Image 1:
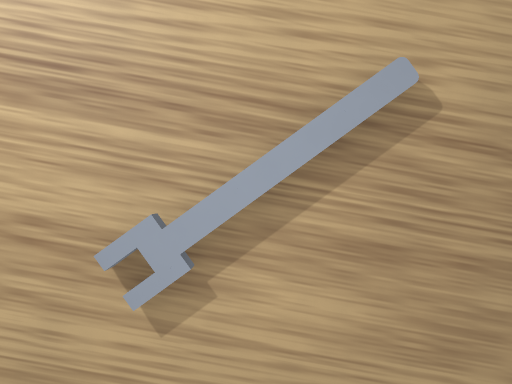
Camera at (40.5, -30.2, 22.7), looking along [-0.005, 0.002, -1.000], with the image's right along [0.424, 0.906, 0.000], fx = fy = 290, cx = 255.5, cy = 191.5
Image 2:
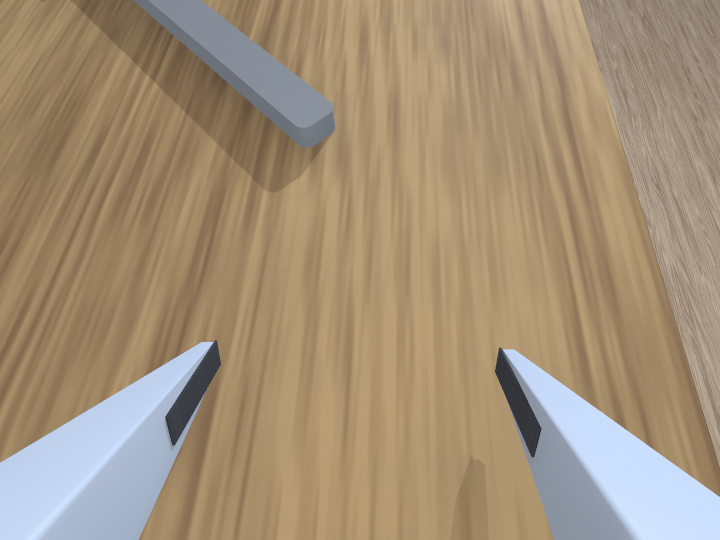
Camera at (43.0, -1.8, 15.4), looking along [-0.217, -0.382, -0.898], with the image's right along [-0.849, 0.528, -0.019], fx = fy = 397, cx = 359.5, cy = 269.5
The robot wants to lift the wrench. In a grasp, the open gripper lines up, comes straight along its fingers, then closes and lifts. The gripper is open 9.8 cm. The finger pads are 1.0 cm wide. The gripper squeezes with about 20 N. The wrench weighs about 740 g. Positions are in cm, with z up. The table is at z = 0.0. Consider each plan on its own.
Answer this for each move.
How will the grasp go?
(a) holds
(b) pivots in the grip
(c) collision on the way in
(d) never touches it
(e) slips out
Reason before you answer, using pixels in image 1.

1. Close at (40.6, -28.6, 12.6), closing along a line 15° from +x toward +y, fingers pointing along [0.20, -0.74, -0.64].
Open fingertips: (205, 69) and (387, 285)
Their height above the table: 12.6 cm
Way in: clear.
Between the pads: nothing. They close 14.2 cm to the side of it.
Answer: d

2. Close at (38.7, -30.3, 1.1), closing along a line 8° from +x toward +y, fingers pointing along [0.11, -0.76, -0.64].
Open fingertips: (207, 116) and (279, 227)
Their height above the table: 1.1 cm
Way in: clear.
The fingers overlap it by 1.0 cm from their tips.
Width at the pads: 2.3 cm
Once gripped, the pads press on it head-on.
Weight: about 740 g
Center of mass: (249, 185)
The pads can hold that.
Answer: a

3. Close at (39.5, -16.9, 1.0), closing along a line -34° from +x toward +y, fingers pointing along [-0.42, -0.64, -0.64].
Open fingertips: (399, 170) and (419, 41)
Their height above the table: 1.0 cm
Way in: clear.
The fingers overlap it by 0.4 cm from their tips.
They meet a corner or a slope.
That's too steep for friction to hold.
Answer: e

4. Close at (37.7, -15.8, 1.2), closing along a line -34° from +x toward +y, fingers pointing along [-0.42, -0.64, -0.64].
Open fingertips: (404, 142) and (423, 12)
Their height above the table: 1.2 cm
Way in: clear.
The fingers overlap it by 0.3 cm from their tips.
They meet a corner or a slope.
That's too steep for friction to hold.
Answer: e

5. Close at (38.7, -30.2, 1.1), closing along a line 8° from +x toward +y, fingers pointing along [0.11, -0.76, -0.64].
Open fingertips: (209, 116) and (281, 226)
Their height above the table: 1.1 cm
Way in: clear.
The fingers overlap it by 0.9 cm from their tips.
Width at the pads: 2.3 cm
Once gripped, the pads press on it about 5° from head-on.
Weight: about 740 g
Center of mass: (249, 185)
The pads can hold that.
Answer: a

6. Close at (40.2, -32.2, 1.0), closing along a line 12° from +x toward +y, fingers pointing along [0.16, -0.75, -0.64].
Open fingertips: (189, 148) and (269, 252)
Their height above the table: 1.0 cm
Way in: clear.
The fingers overlap it by 1.2 cm from their tips.
Width at the pads: 2.2 cm
Once gripped, the pads press on it head-on.
Weight: about 740 g
Center of mass: (249, 185)
The pads can hold that.
Answer: a
